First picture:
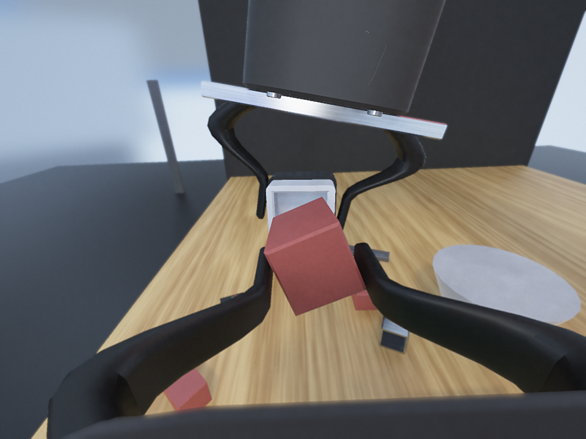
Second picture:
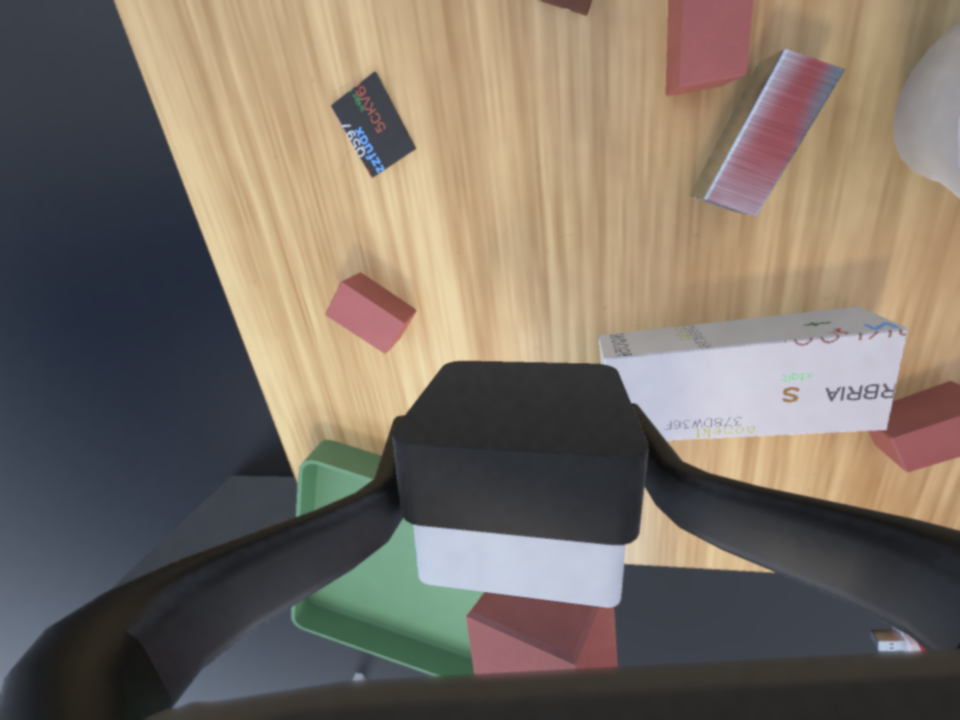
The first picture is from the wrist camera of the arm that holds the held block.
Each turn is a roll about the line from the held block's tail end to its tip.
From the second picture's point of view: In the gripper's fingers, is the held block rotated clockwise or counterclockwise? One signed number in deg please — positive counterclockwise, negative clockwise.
-21
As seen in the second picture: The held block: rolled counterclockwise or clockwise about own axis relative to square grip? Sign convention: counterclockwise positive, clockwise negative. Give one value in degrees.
-21
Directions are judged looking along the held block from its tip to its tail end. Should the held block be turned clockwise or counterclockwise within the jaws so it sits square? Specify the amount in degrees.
Counterclockwise, 21°
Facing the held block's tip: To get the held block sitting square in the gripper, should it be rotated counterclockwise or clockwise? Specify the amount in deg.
Counterclockwise, 21°
